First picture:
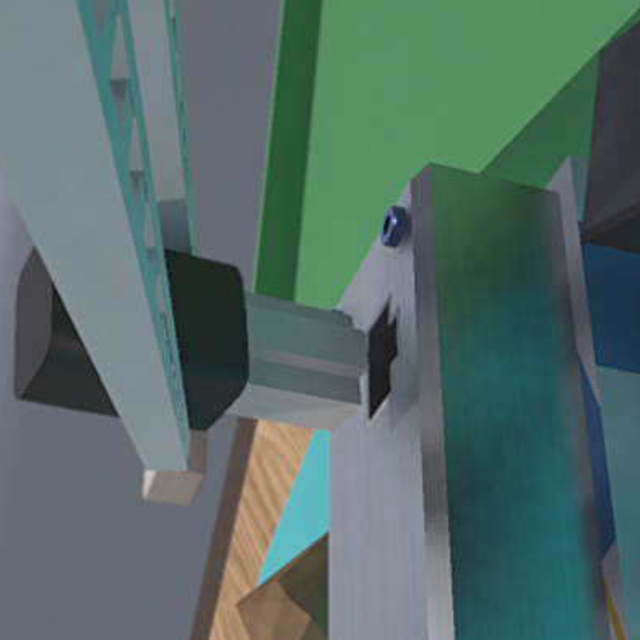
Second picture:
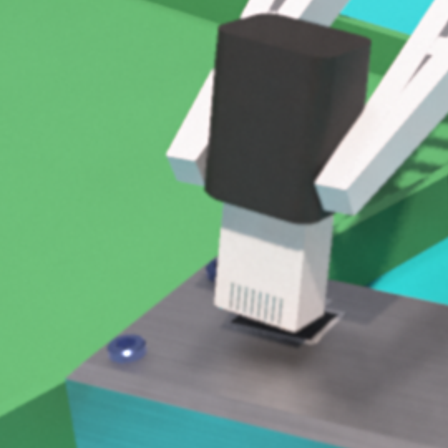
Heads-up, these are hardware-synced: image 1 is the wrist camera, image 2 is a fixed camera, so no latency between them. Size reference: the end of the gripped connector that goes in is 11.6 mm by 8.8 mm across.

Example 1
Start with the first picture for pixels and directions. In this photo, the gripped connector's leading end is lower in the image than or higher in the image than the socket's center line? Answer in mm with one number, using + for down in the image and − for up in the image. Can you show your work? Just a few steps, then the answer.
Leading end at (343, 374), socket at (379, 361)
Gap along the axis ≈ 3.0 mm
Pushed straight in, it lands at (368, 378)
Its miss has a component of 18.7 px down in the image
Scale that way ≈ 8.89 px/mm
Offset = 18.7 / 8.89 = 2.1 mm
Final answer: 2.1
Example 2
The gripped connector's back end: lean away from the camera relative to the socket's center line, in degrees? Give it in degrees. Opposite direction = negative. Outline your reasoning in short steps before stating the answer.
If it were straight, the gripped connector would be seen about 74° from end-on
It's seen about 62° from end-on
Its back end leans 74 - 62 = 12° closer to the camera, so its leading end points farther from the camera
Final answer: -12
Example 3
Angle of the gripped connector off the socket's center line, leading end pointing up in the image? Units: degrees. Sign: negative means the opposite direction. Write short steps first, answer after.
Leading end at (343, 374)
30 mm back along its center line: (89, 322)
If it were straight, that would be at (78, 326)
The difference has a component of 5.8 px up in the image
At about 9.62 px/mm, that's 5.8 / 9.62 = 0.6 mm
Its back end leans asin(0.6 / 30) = 1° that way, so its leading end points down in the image
Final answer: -1
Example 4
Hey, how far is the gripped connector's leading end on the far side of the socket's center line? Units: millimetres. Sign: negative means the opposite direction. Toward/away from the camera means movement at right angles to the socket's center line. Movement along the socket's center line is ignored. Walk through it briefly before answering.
The first picture: leading end at (343, 374), socket at (379, 361)
The second picture: leading end at (269, 311), socket at (284, 318)
Let g be the gap along the axis, d the offset away from the first picture's camera, and s the offset downward in the first picture
s ≈ 2.1 mm
In the first picture it looks 3.7 mm out along the axis: 0.95 g + 0.3 d = 3.7
In the second picture it looks -1.8 mm across the axis (right is positive): -0.94 d + 0.35 s = -1.8
Solving: g = 3.0 mm, d = 2.7 mm
Final answer: 2.7
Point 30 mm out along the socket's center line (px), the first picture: (112, 312)
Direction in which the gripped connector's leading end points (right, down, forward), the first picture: [0.87, 0.15, 0.47]
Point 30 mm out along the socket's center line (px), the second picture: (260, 102)
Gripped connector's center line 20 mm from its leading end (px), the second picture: (283, 160)
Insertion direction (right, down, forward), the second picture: [0.01, 0.89, 0.45]
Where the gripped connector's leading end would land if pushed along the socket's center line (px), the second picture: (271, 332)
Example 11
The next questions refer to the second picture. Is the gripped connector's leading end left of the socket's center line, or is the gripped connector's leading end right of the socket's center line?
Left
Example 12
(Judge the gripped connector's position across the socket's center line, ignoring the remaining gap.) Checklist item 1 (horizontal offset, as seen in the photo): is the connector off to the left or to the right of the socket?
Left
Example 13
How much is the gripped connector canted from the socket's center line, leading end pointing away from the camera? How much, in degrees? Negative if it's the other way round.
-5
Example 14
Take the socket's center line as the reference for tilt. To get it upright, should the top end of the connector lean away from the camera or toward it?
toward
